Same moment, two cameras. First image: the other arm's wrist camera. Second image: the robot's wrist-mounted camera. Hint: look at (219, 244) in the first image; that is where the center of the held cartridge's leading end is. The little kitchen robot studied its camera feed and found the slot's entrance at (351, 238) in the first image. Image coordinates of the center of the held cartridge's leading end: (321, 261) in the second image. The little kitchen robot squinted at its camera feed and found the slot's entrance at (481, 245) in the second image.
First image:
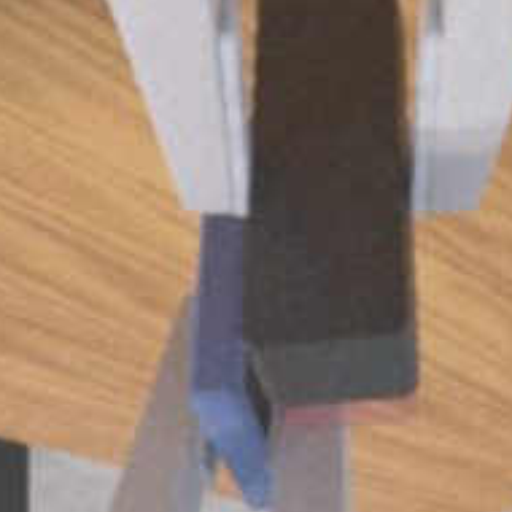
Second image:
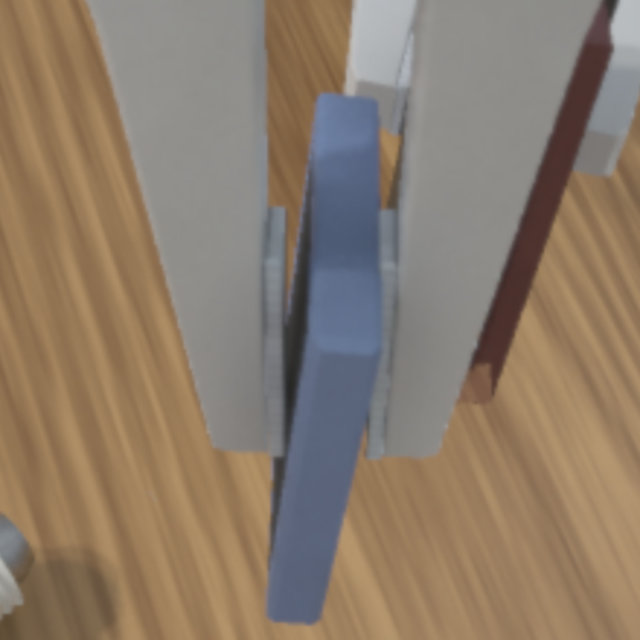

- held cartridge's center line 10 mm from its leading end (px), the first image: (235, 281)
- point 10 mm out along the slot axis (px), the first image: (361, 277)
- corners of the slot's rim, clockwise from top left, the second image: (498, 63), (569, 71), (468, 385), (413, 380)
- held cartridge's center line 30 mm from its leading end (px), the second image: (317, 444)
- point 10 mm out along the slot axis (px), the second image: (485, 301)
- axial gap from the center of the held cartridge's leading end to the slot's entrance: 2.6 mm
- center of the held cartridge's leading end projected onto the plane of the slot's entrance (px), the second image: (321, 247)
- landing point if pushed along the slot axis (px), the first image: (215, 233)

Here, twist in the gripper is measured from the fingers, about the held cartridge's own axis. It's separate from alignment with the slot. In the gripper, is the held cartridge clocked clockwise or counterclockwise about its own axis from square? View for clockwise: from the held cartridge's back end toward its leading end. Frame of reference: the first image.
clockwise

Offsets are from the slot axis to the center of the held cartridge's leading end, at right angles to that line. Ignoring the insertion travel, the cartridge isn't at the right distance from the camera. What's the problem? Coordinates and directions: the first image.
It's too far from the camera.

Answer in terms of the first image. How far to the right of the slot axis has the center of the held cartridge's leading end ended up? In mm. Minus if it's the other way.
-18.6

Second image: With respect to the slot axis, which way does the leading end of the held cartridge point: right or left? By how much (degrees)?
left, 1°
